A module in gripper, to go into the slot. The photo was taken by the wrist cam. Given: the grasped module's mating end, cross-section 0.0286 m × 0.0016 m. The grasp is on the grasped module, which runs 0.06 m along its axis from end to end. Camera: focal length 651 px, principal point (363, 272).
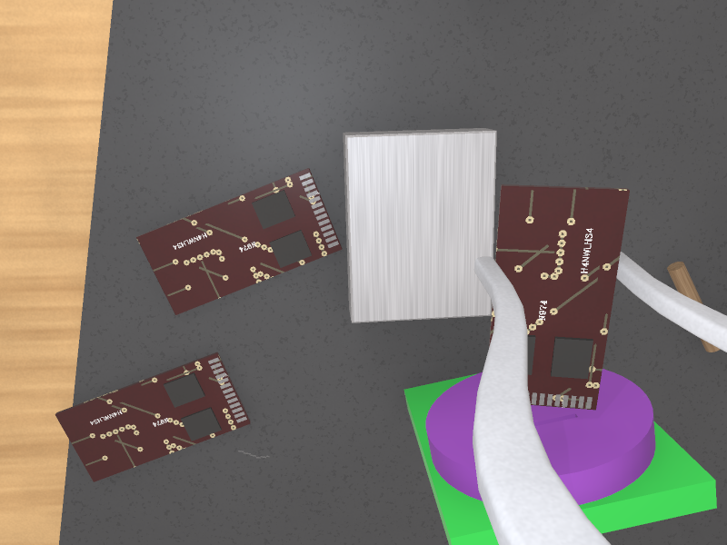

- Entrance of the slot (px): (525, 426)
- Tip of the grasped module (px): (539, 404)
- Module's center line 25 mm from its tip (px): (549, 321)
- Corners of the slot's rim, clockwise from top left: (472, 435), (575, 413), (578, 417), (474, 439)
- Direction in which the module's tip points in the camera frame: [0.01, 0.92, 0.39]
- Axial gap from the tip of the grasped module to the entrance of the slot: 7.1 mm
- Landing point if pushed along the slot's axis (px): (542, 427)
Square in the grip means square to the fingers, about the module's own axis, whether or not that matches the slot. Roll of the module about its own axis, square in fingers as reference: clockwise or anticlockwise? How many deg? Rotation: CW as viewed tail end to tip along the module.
14° clockwise
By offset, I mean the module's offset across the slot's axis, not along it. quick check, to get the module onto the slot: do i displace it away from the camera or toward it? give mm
away from the camera, 1.3 mm
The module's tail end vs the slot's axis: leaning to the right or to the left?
Right
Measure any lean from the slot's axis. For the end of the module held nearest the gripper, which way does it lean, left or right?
right
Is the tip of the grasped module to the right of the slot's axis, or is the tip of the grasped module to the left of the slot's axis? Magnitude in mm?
4.6 mm right
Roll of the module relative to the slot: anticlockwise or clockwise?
Clockwise
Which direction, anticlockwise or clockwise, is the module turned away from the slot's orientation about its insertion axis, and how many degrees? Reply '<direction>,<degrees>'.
clockwise,14
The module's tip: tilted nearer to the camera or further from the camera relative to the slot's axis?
Further
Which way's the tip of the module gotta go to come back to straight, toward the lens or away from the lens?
Toward
